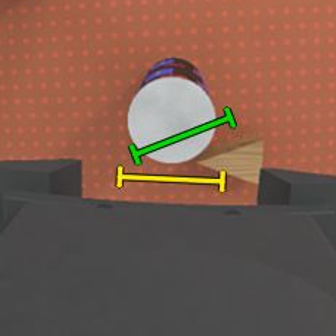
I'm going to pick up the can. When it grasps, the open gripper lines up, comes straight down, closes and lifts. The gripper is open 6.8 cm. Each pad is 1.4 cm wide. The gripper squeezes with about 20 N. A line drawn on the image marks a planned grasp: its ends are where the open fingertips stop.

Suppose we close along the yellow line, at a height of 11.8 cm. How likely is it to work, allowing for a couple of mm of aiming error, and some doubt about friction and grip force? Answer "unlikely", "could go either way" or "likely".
unlikely
